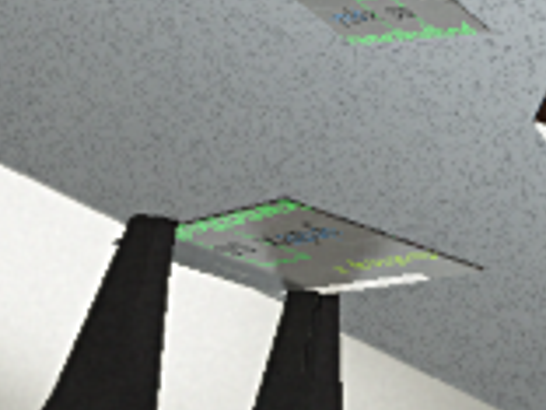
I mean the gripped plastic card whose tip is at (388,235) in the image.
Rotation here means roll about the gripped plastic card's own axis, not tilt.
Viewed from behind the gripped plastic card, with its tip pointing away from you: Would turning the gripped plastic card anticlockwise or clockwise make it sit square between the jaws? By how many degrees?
clockwise, 6 degrees
